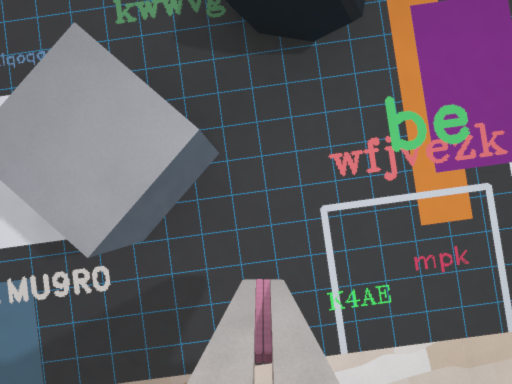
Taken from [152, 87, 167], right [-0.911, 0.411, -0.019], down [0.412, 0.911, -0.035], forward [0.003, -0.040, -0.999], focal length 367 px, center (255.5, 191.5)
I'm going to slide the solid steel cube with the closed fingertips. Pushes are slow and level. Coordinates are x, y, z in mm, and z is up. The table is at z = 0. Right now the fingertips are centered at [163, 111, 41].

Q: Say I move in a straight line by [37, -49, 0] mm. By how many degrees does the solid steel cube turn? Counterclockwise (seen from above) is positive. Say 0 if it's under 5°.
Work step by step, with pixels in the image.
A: The push goes from [263, 283] to [105, 195].
In the image, it goes mostly left.
The center of mass is at [114, 150]. Projected to the push's height, it's at [97, 144].
The push's line passes below the center of mass.
Pushing left, below the center of mass, turns it clockwise.
Answer: -20
